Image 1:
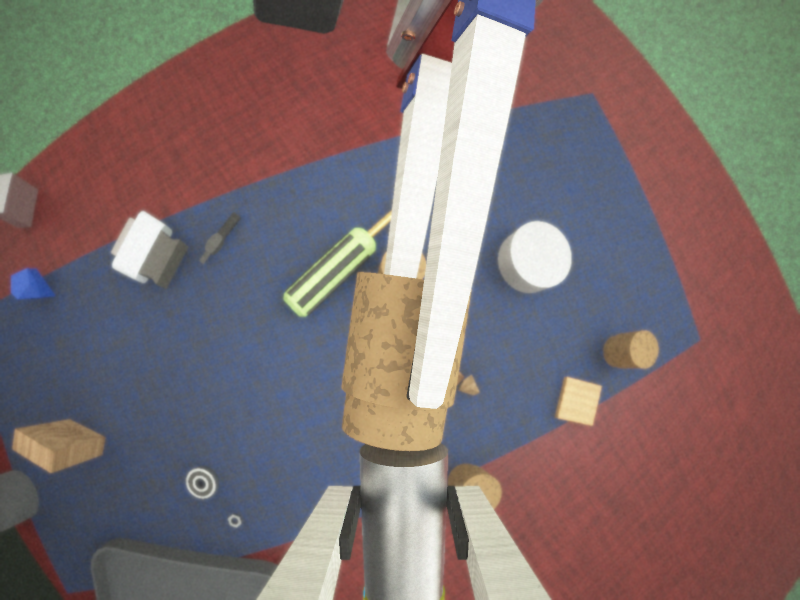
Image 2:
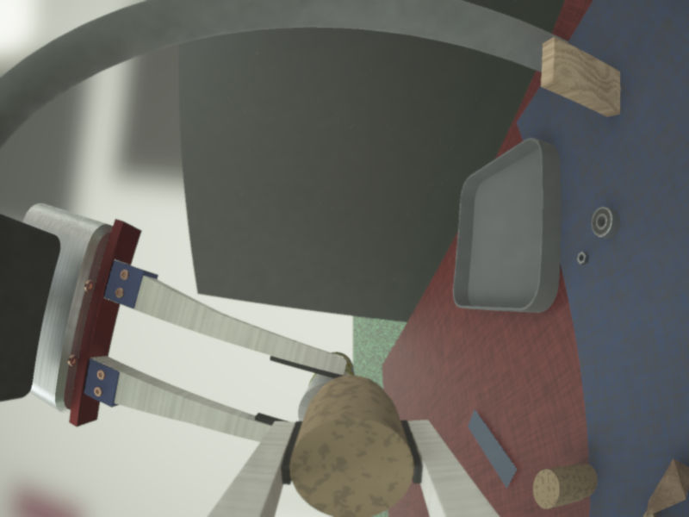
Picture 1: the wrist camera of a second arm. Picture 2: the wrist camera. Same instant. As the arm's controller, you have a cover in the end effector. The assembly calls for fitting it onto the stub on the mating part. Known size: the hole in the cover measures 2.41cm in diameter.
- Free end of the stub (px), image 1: [403, 450]
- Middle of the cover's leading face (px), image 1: [391, 433]
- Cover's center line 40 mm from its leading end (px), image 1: [412, 291]
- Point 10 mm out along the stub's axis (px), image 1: [403, 414]
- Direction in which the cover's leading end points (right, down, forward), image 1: [-0.15, 0.99, -0.01]
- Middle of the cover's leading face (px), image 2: [351, 411]
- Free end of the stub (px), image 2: [330, 414]
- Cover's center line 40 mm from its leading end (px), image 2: [351, 467]
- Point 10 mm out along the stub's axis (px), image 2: [329, 421]
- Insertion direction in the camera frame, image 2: [-0.02, 0.18, 0.98]
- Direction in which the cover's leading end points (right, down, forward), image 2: [0.01, 0.03, 1.00]
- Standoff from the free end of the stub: 2.5 mm
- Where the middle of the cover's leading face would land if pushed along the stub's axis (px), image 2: [351, 410]
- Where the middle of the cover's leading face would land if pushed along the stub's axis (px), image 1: [391, 441]
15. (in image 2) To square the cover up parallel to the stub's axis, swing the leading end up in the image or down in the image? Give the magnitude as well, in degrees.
Down, 8°
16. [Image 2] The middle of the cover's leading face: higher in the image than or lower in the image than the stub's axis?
Higher
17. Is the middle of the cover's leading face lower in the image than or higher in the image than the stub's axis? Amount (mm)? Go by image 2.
Higher, 1.5 mm
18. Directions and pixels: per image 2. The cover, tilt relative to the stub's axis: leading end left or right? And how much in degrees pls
Right, 1°
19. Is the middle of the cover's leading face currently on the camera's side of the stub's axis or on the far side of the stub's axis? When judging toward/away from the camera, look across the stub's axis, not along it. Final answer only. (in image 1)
Far side
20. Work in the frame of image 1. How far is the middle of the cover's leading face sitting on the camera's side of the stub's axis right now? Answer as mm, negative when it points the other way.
-7.1
